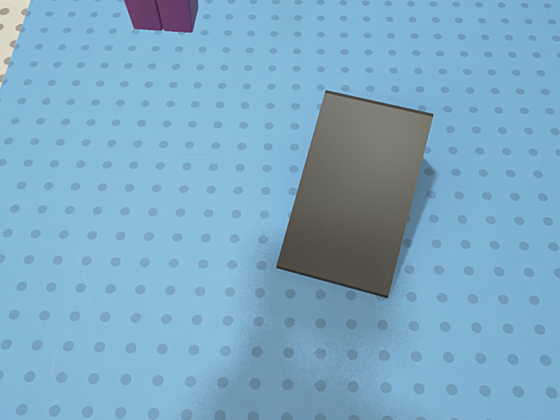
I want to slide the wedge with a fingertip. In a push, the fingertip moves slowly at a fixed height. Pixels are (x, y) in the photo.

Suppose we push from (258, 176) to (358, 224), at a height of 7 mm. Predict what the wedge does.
It slides, and turns counterclockwise by about 45° (seen from above).
